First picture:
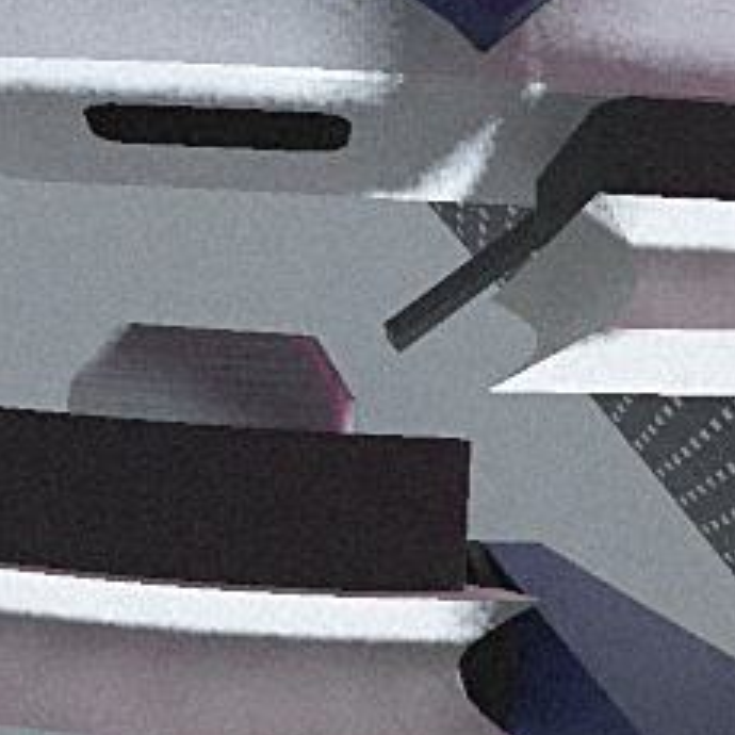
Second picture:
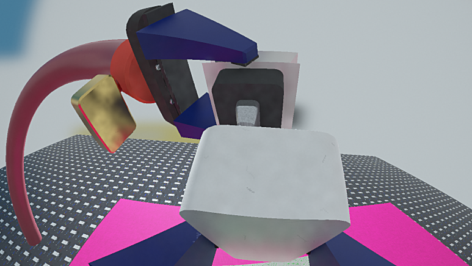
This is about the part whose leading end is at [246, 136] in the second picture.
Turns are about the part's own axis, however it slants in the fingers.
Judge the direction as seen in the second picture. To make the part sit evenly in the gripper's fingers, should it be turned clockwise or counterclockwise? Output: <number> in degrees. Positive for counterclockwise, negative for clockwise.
2

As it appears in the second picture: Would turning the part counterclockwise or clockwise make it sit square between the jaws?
Counterclockwise
